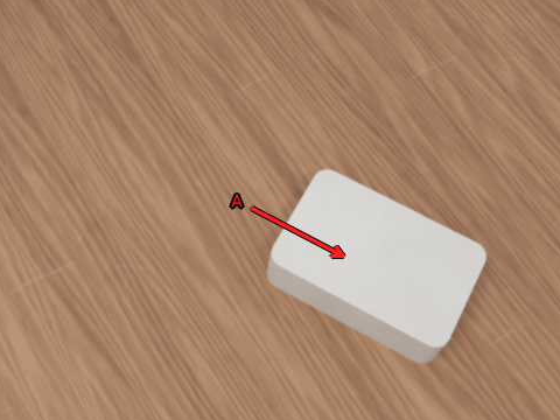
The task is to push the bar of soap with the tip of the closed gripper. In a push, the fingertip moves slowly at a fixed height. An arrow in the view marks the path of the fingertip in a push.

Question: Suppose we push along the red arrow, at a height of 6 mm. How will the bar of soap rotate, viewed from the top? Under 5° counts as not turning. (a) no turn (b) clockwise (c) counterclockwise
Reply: a
